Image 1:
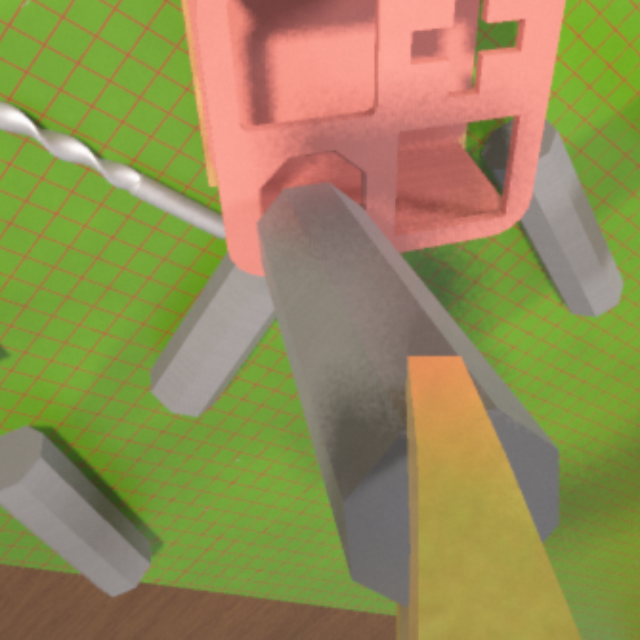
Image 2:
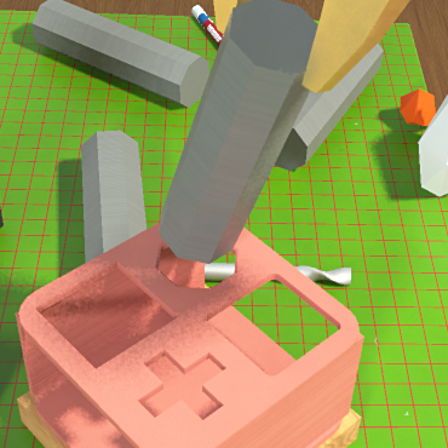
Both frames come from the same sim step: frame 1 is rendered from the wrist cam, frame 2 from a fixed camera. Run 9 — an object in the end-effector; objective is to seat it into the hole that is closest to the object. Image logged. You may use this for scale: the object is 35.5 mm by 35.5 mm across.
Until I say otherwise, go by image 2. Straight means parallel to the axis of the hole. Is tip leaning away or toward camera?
away
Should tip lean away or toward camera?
toward
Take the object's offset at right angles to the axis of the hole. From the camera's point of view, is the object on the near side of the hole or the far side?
The far side.
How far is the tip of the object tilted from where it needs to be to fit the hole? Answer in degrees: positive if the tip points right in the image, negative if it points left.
-12°
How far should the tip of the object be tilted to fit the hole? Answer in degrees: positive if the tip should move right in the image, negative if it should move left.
+12°
